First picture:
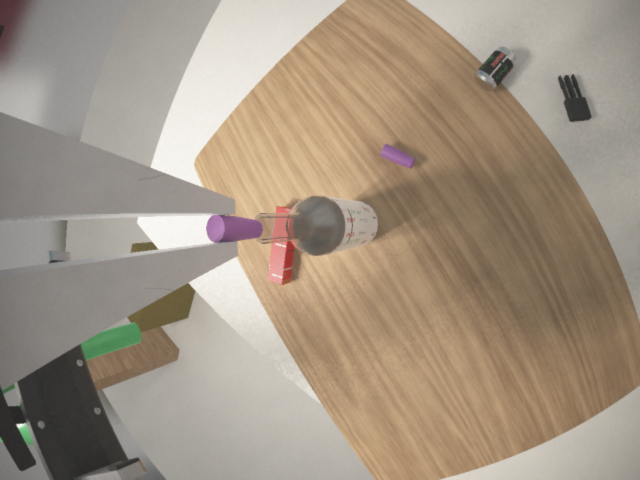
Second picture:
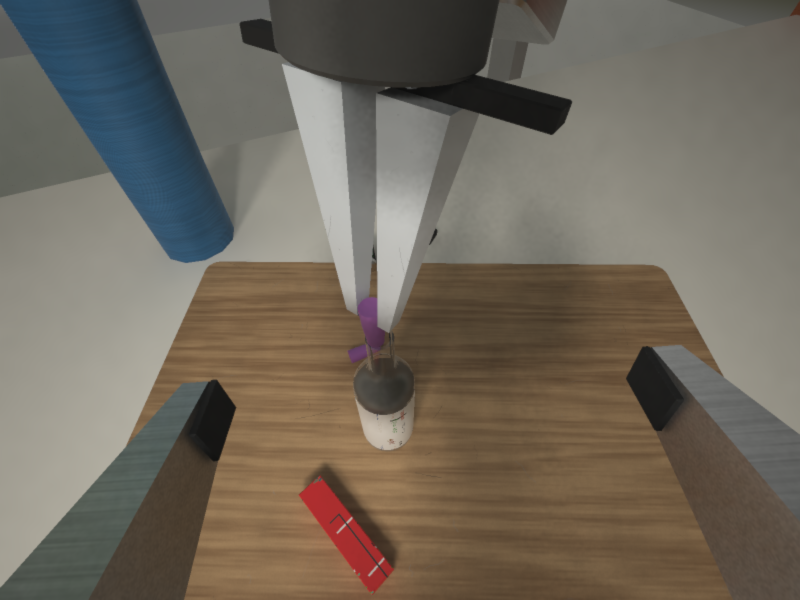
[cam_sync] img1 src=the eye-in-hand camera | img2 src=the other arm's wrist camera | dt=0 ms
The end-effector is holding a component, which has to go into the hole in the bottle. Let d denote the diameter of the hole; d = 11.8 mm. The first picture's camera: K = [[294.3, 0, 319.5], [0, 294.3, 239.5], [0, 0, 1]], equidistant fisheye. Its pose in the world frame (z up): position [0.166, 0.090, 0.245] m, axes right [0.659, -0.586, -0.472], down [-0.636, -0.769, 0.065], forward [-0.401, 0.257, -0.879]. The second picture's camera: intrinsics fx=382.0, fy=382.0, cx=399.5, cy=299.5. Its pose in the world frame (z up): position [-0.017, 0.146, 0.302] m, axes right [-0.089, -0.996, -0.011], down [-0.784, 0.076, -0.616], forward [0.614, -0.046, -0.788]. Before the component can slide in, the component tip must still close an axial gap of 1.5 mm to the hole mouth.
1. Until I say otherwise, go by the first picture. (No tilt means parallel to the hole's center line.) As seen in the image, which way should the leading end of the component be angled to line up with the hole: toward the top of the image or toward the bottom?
top
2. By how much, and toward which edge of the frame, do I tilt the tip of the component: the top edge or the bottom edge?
3° toward the top edge
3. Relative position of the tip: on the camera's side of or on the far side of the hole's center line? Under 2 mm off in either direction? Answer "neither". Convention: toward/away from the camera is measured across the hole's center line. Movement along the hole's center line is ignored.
far side
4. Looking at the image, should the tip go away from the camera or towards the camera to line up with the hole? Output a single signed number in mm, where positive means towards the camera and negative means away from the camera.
3.2
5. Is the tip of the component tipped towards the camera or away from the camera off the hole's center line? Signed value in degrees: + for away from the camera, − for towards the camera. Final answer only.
0
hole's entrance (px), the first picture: (262, 228)
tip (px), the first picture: (255, 229)
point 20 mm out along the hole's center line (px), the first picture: (234, 230)
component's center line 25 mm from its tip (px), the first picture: (219, 228)
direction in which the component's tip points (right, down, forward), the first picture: [0.47, -0.02, 0.88]
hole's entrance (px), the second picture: (379, 337)
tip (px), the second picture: (375, 340)
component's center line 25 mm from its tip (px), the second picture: (371, 310)
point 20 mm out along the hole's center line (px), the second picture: (377, 315)
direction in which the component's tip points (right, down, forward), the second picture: [0.04, 0.64, 0.77]
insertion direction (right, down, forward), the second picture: [0.01, 0.62, 0.79]
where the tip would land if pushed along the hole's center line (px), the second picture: (376, 341)
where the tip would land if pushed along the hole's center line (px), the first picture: (257, 228)
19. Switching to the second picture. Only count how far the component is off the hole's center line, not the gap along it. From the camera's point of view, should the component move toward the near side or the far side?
Toward the far side.
